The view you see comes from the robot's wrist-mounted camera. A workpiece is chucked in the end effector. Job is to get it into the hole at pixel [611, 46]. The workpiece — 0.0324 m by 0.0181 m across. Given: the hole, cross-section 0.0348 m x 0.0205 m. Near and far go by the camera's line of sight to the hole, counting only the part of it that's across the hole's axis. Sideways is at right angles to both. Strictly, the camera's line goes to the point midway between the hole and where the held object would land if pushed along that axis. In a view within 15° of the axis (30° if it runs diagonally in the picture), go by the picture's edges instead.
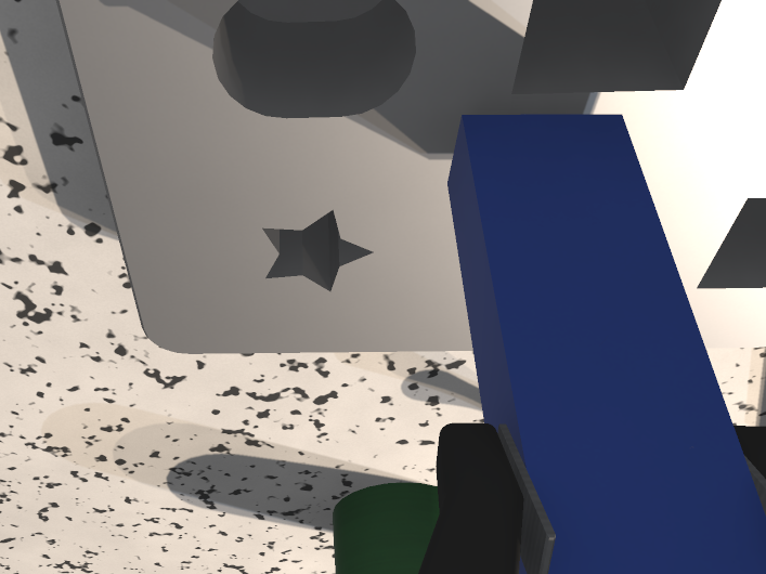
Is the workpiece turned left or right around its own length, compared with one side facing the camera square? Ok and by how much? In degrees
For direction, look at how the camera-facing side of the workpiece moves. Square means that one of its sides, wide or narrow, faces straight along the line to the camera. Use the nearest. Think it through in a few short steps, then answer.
Across its tip, its midline runs from [454, 150] to [607, 150]
Square to the camera, that would run from [455, 174] to [611, 124]
So it's rolled about 24° right
So: Right, 24°
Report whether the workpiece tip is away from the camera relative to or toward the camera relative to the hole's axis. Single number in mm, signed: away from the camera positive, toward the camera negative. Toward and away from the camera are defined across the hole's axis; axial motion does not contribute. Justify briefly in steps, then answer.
Tip at [530, 150], hole at [611, 46]
Gap along the axis ≈ 5.3 mm
Pushed straight in, it lands at [526, 134]
Its miss has a component of 49.4 px away from the camera
Scale that way ≈ 3.86 px/mm
Offset = 49.4 / 3.86 = 12.8 mm
So: 12.8
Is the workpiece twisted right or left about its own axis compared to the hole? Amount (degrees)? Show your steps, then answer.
Across its tip, its midline runs from [454, 150] to [607, 150]
Matched to the hole, that would run from [453, 152] to [608, 148]
So it's rolled about 2° right
So: Right, 2°
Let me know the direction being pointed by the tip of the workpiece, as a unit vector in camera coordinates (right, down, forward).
[0.02, -0.82, 0.57]
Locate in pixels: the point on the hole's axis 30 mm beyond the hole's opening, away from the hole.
[649, 147]
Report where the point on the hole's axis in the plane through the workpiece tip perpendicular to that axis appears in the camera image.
[617, 62]
